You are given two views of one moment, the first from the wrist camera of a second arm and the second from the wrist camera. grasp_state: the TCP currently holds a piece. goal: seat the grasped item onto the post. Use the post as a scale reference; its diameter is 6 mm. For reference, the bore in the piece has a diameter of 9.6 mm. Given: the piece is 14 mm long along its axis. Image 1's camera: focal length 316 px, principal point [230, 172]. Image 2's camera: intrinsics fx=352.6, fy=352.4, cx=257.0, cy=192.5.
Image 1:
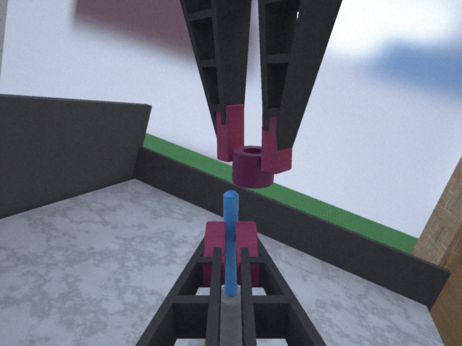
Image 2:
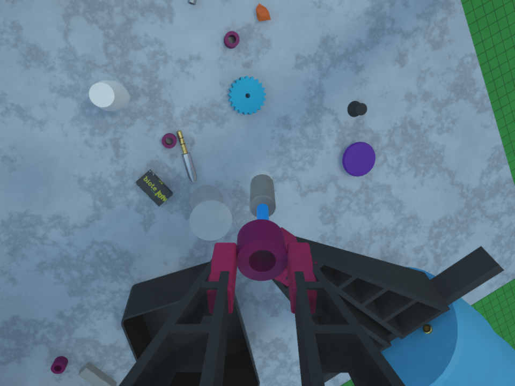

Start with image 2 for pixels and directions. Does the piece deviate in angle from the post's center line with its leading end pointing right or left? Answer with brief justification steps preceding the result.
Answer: Leading end at [260, 238]
10 mm back along its center line: [261, 254]
If it were straight, that would be at [260, 254]
The difference has a component of 1.2 px right
At about 2.79 px/mm, that's 1.2 / 2.79 = 0.4 mm
Its back end leans asin(0.4 / 10) = 2° that way, so its leading end points left
Final answer: Left
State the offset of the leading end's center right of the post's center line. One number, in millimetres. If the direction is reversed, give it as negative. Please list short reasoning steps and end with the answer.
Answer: Leading end at [260, 238], post at [264, 266]
Gap along the axis ≈ 0.8 mm
Pushed straight on, it lands at [260, 237]
Its miss has a component of 3.1 px left
Scale that way ≈ 2.53 px/mm
Offset = 3.1 / 2.53 = 1.2 mm
Final answer: -1.2
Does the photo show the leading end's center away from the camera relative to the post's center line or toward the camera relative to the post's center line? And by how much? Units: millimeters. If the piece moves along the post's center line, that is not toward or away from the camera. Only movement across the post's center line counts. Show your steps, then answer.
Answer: Image 2: leading end at [260, 238], post at [264, 266]
Image 1: leading end at [252, 181], post at [230, 191]
Let g be the gap along the axis, d the offset away from image 2's camera, and s the offset to the right in image 2
s ≈ -1.2 mm
In image 2 it looks -10.6 mm out along the axis: 0.63 g + 0.78 d + 0.01 s = -10.6
In image 1 it looks 4.5 mm out along the axis: 0.94 g - 0.24 d - 0.25 s = 4.5
Solving: g = 0.8 mm, d = -14.2 mm
Final answer: Toward, 14.2 mm
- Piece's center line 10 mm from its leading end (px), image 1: [253, 159]
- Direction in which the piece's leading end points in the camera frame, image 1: [-0.03, 0.95, 0.32]
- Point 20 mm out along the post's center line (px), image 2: [265, 303]
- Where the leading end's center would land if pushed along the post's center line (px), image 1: [252, 183]
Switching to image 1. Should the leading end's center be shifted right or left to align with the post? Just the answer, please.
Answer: Left
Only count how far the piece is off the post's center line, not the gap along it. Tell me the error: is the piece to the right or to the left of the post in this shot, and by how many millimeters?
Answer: To the right, 9.0 millimeters
